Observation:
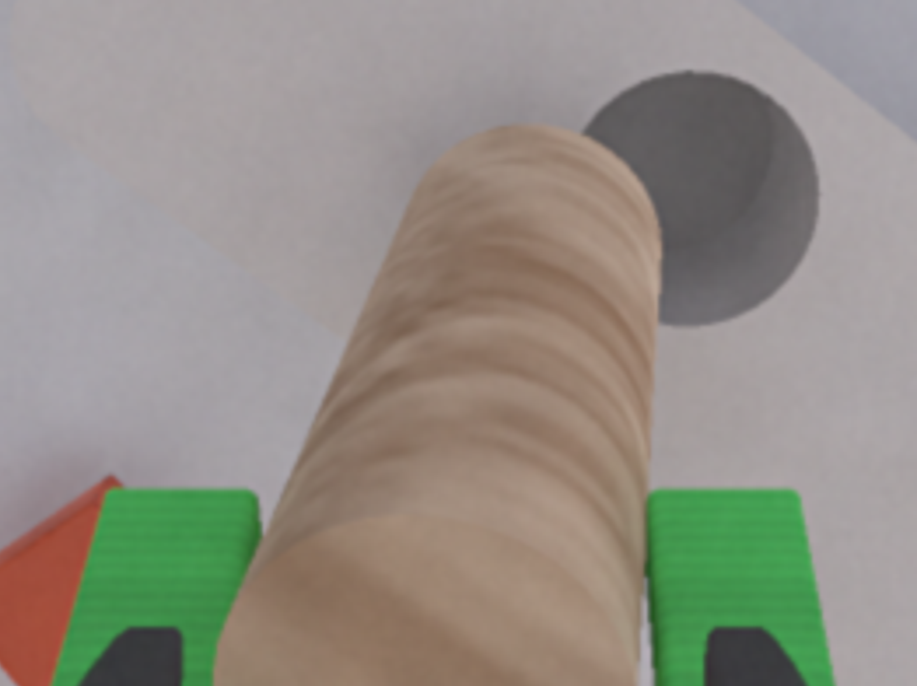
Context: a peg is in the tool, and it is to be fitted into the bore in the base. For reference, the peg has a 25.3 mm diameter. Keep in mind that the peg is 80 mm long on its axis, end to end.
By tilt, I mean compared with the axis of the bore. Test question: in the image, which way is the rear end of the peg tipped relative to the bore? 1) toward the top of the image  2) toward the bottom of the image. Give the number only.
2
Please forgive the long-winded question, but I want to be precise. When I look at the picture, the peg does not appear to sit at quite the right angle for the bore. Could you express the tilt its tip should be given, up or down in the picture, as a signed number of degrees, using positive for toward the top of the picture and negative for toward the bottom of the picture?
-8°
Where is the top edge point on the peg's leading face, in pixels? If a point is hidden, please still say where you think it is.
(529, 123)
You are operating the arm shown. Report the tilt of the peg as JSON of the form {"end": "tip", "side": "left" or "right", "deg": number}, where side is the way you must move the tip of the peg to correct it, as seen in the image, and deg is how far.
{"end": "tip", "side": "left", "deg": 5}
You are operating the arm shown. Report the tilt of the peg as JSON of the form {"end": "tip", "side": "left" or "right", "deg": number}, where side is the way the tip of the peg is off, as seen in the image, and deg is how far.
{"end": "tip", "side": "right", "deg": 5}
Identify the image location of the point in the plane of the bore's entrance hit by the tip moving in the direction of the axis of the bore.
(530, 232)
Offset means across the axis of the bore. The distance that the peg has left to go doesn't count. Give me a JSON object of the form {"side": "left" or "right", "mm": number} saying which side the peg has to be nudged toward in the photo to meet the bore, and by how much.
{"side": "right", "mm": 16}
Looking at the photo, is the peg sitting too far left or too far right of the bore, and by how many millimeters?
Too far left, 16 mm
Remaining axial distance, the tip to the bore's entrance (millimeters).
Unclear when looking along the axis: probably 1 to 22 mm. A look from the side would settle it.
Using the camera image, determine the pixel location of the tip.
(530, 250)
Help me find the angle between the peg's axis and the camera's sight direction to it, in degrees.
20
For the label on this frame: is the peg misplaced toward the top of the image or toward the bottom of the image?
Bottom
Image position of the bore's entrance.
(690, 201)
